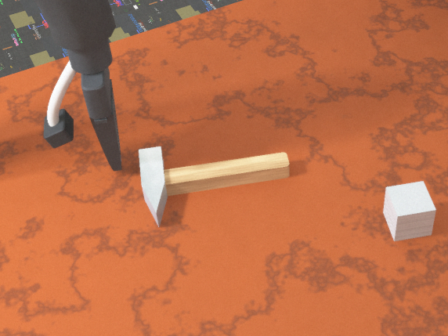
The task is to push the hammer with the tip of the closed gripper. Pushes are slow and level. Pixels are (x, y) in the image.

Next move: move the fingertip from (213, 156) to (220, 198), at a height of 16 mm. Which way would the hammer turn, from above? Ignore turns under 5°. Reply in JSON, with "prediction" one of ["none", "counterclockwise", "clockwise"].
{"prediction": "clockwise"}
